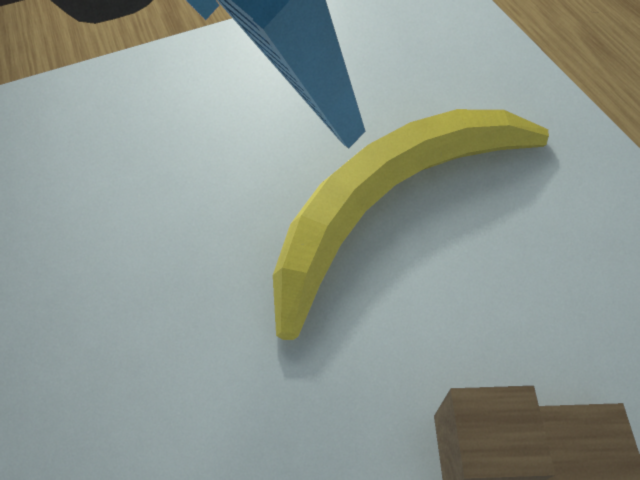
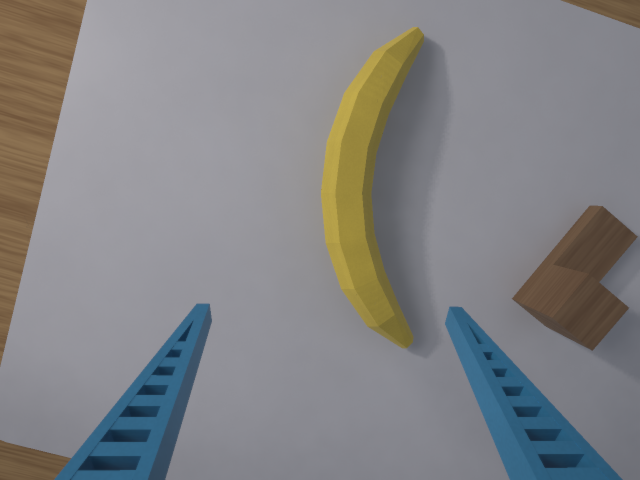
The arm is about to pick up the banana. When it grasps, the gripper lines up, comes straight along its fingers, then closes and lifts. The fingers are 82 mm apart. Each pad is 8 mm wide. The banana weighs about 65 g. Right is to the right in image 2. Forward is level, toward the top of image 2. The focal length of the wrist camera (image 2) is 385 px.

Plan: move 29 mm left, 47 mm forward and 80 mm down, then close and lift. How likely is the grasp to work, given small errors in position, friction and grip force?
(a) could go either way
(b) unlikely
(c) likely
b

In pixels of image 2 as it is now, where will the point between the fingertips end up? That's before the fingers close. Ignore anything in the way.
(266, 185)

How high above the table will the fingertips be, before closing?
10 mm
